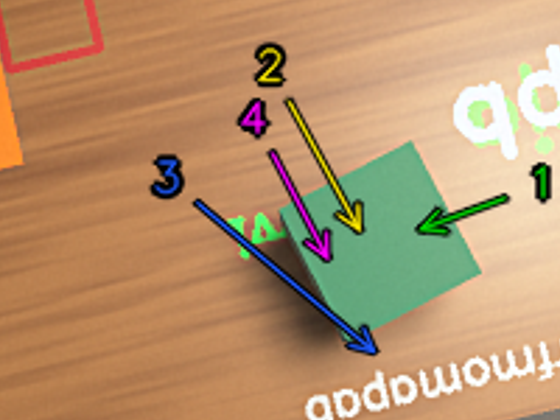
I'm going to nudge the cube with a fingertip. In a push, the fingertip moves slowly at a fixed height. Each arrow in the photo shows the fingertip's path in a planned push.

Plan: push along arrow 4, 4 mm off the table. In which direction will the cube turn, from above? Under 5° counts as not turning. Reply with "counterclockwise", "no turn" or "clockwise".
counterclockwise
